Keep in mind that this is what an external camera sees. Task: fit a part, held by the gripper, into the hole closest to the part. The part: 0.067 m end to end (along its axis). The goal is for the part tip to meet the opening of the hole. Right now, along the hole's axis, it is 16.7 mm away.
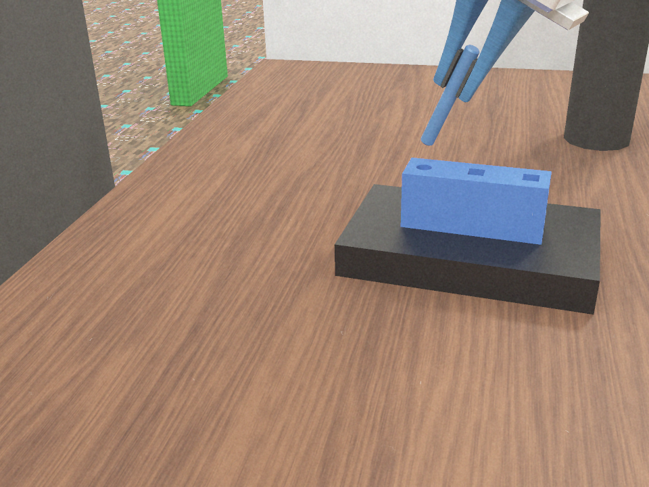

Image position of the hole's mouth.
(424, 166)

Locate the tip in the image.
(426, 142)

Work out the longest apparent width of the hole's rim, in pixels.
15

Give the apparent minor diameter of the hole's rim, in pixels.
6

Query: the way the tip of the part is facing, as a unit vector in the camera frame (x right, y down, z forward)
[-0.30, 0.70, 0.65]

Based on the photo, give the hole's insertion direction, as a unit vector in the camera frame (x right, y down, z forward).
[0.03, 0.88, 0.48]

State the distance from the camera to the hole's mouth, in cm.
47.6 cm

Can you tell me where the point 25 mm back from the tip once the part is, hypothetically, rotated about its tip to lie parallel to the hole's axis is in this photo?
(428, 103)

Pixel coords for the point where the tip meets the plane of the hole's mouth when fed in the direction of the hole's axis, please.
(425, 166)

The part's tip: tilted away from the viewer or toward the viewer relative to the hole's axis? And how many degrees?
11 deg away

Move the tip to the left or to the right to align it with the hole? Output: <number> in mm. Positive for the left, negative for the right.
1

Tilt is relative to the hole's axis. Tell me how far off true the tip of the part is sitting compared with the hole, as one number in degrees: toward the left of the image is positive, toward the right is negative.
21°

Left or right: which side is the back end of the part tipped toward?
Right
